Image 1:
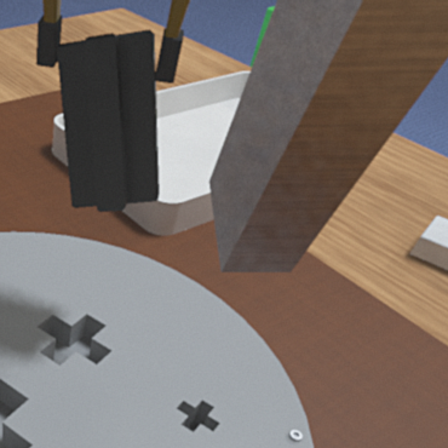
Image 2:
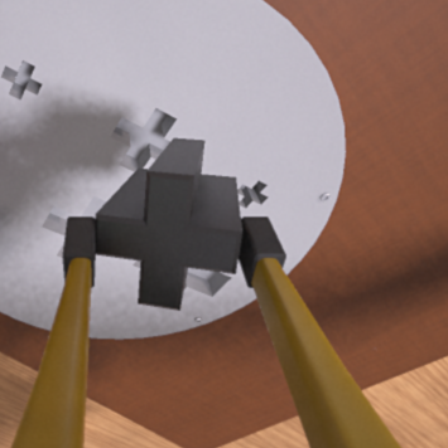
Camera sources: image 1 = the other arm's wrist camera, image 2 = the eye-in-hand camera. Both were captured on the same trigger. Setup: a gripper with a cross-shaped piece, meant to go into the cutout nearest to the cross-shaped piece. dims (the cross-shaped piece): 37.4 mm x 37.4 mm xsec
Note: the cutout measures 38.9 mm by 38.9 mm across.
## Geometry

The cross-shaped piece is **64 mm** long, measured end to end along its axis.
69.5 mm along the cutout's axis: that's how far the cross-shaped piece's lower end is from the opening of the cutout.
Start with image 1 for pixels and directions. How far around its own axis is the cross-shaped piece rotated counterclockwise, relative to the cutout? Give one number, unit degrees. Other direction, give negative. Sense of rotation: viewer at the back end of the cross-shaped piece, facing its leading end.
+28
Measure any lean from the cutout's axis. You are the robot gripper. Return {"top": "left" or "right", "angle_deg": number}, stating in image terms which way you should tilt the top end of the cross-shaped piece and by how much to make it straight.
{"top": "right", "angle_deg": 13}
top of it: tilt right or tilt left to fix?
right
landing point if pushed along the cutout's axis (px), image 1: (96, 318)
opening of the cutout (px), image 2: (147, 142)
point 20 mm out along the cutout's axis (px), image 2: (149, 161)
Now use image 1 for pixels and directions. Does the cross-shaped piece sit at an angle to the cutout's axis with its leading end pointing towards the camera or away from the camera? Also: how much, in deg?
towards, 21 degrees
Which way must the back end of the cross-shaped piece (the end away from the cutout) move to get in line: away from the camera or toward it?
Toward it
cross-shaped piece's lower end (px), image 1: (115, 202)
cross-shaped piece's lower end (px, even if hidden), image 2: (184, 186)
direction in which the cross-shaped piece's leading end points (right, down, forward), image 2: [0.24, -0.30, 0.92]
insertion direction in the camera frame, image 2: [0.00, -0.61, 0.79]
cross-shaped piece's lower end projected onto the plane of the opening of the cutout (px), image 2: (166, 111)
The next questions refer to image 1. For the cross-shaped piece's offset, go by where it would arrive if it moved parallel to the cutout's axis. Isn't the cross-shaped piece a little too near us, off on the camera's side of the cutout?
No
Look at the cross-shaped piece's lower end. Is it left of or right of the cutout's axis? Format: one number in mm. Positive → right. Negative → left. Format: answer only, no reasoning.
+10
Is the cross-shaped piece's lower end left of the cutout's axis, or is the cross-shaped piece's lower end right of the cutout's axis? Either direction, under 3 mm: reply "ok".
right
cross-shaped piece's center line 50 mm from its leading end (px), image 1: (107, 76)
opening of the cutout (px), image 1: (73, 338)
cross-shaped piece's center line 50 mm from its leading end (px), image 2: (169, 227)
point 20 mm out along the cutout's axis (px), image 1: (77, 309)
